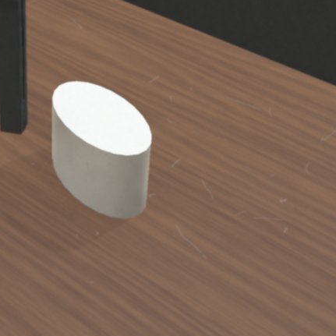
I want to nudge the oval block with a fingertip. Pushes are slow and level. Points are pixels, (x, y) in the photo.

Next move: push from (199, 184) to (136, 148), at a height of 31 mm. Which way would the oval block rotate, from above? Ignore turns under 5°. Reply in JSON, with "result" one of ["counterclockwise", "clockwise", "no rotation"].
{"result": "no rotation"}
